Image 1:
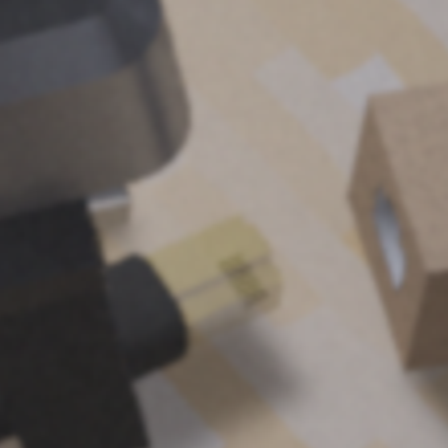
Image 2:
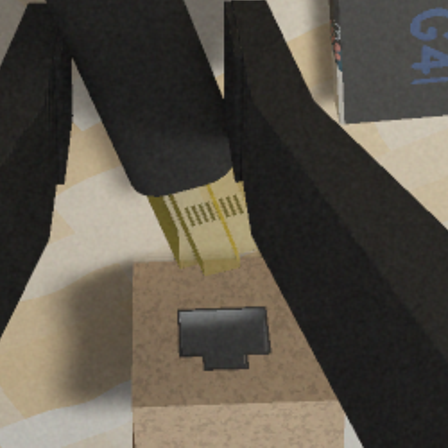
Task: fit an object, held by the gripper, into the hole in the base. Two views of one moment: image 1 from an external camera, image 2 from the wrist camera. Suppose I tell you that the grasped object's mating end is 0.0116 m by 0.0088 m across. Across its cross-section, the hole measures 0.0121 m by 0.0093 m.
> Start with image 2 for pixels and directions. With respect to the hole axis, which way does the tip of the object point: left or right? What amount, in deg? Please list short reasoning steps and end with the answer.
Tip at (220, 240)
30 mm back along its center line: (147, 71)
If it were straight, that would be at (214, 64)
The difference has a component of 67.9 px left
At about 8.03 px/mm, that's 67.9 / 8.03 = 8.5 mm
Its back end leans asin(8.5 / 30) = 16° that way, so its tip points right
So: 16° right
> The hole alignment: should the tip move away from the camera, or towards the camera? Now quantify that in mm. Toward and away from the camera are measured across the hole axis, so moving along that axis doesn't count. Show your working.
Image 2: tip at (220, 240), hole at (223, 331)
Image 1: tip at (260, 259), hole at (389, 238)
Let g be the gap along the axis, d the offset away from image 2's camera, and s the offset to the right in image 2
s ≈ 0.0 mm
In image 2 it looks 11.1 mm out along the axis: 0.63 g + 0.78 d = 11.1
In image 1 it looks 17.0 mm out along the axis: 0.97 g + 0.22 d + 0.13 s = 17.0
Solving: g = 17.5 mm, d = 0.1 mm
So: 0.1 mm towards
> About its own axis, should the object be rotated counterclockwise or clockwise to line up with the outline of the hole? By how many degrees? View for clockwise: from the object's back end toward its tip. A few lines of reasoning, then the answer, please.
Across its tip, its midline runs from (179, 251) to (261, 230)
Matched to the hole, that would run from (179, 251) to (261, 230)
So it's rolled about 0°
So: 0°
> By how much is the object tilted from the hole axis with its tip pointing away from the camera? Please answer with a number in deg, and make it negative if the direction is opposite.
-1
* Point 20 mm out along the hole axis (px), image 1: (242, 261)
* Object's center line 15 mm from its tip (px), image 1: (161, 304)
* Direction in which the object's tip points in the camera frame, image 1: [0.87, -0.37, 0.32]
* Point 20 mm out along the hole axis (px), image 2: (220, 228)
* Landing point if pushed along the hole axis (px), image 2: (223, 330)
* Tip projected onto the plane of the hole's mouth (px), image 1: (388, 239)
